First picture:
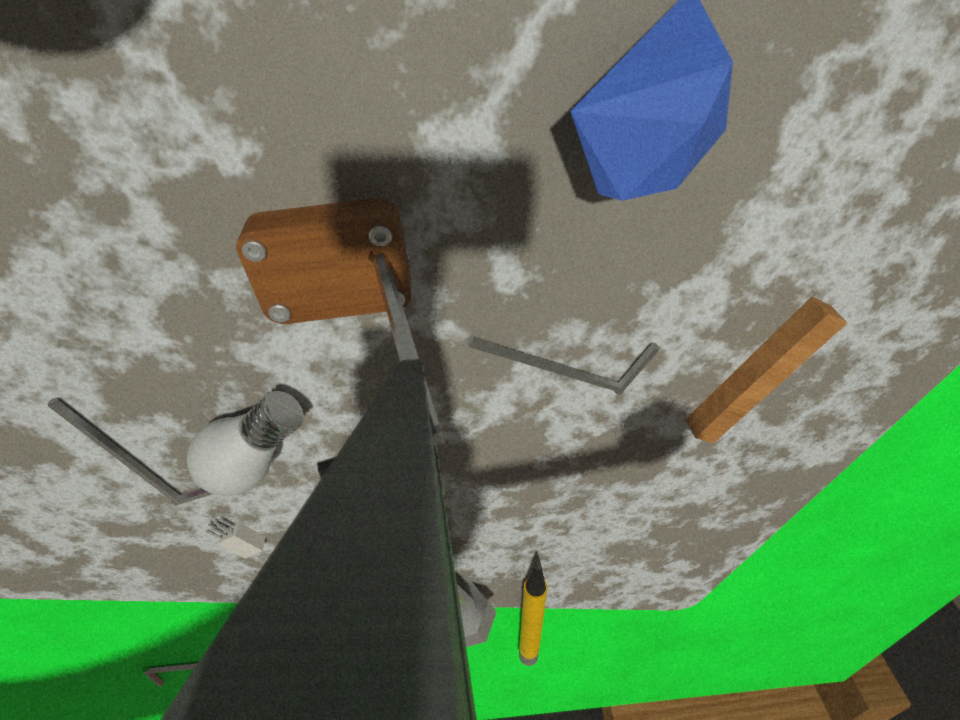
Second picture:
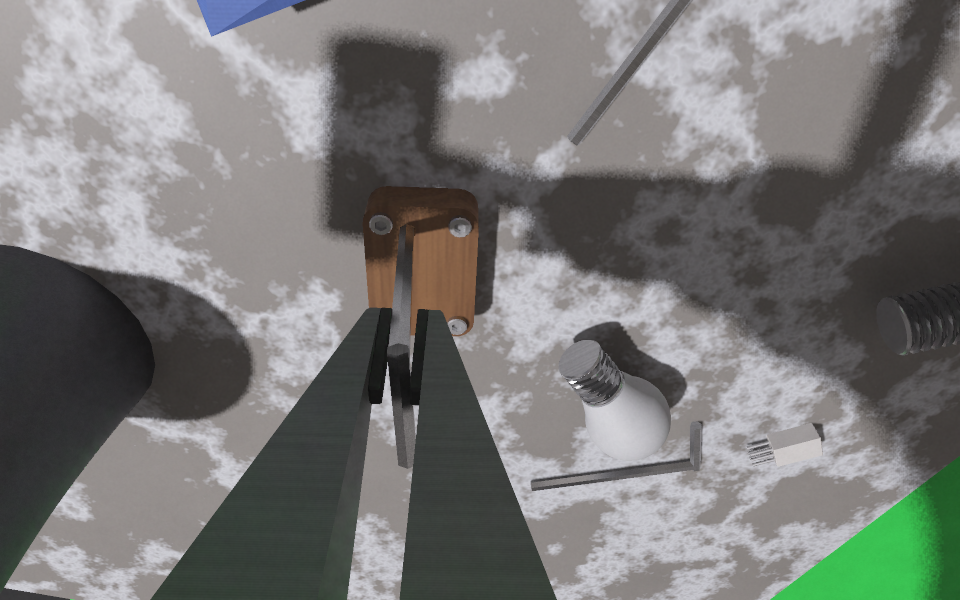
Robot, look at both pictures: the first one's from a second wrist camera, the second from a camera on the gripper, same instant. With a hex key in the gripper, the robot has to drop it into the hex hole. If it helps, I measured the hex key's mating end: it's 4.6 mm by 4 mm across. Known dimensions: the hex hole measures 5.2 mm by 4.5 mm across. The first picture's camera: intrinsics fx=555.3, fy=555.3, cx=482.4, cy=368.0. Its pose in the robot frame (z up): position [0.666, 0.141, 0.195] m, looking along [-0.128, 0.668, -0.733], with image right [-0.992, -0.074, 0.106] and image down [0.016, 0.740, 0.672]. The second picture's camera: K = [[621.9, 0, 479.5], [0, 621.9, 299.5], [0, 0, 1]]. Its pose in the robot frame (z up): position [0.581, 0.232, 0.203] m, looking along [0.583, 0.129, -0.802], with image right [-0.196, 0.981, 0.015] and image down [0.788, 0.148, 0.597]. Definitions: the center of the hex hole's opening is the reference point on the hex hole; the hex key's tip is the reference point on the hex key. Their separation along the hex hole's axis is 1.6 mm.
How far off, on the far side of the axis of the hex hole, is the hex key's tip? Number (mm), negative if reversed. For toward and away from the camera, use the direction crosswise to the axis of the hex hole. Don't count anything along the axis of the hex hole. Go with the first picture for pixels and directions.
0
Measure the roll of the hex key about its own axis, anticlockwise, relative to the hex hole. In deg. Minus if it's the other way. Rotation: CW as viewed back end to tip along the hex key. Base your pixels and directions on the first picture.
3
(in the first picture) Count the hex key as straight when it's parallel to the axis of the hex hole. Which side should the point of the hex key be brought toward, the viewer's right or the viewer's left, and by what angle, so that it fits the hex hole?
The viewer's right, 11°
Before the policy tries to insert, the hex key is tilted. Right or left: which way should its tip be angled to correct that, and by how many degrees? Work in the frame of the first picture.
Right, 11 degrees
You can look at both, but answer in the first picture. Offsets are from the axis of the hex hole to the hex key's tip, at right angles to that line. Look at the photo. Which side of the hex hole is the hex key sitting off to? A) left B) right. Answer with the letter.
B
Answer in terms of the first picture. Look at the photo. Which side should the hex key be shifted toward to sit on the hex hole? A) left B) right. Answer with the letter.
A
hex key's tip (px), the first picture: [379, 259]
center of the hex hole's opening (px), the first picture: [376, 257]
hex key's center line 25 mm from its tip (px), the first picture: [394, 309]
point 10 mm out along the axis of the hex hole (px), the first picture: [375, 274]
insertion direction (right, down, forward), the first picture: [-0.11, -0.67, 0.73]
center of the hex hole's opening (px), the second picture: [407, 231]
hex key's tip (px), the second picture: [407, 230]
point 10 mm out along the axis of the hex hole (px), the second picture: [404, 249]
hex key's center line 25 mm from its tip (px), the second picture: [404, 264]
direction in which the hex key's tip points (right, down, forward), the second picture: [-0.08, -0.44, 0.89]
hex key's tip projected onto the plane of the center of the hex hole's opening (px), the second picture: [407, 228]
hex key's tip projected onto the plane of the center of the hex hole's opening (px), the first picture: [380, 256]
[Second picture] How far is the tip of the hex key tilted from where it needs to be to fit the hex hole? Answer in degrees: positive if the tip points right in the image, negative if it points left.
-2°
